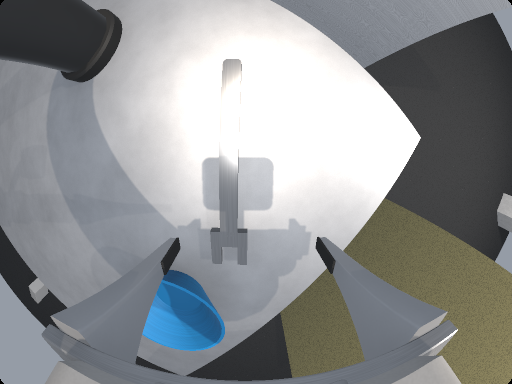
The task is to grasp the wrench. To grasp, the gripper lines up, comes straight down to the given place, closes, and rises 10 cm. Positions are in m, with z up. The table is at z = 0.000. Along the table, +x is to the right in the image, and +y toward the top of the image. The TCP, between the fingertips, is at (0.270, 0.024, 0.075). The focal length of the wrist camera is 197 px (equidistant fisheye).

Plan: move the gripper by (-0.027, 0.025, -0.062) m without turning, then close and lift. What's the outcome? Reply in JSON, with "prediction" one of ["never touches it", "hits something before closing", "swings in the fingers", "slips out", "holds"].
{"prediction": "never touches it"}
